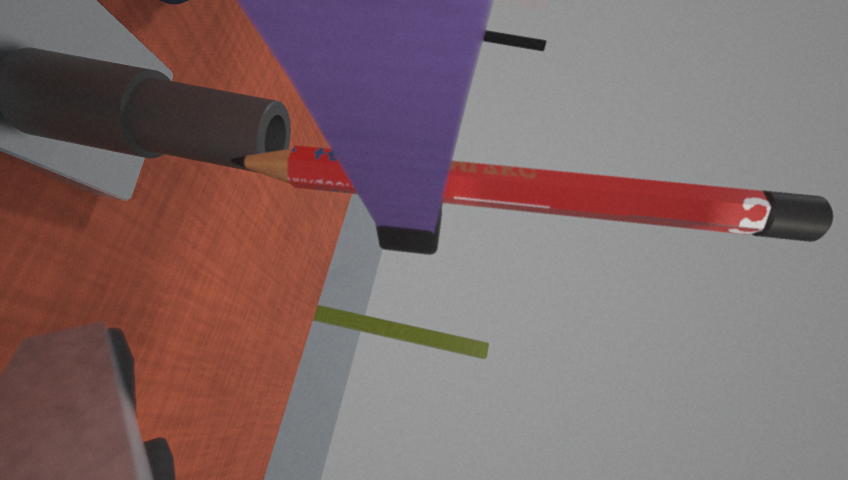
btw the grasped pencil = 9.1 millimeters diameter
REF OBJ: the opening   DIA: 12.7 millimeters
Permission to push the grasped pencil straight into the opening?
Not yet. Swing the grasped pencil's back end 5 degrees toward the bottom of the picture, pivoting on its leading end. Shift the grasped pencil 7.1 mm toward the top of the picture and 25.9 mm further from the camera. Then slide it straight in.
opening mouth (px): (275, 138)
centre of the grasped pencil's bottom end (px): (231, 160)
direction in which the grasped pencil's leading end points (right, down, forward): [-0.99, -0.11, 0.07]
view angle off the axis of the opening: 66 degrees
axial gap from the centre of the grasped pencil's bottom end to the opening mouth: 2.8 mm
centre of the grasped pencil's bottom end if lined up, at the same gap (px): (285, 140)
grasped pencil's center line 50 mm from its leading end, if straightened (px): (460, 205)
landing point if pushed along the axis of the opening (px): (219, 158)
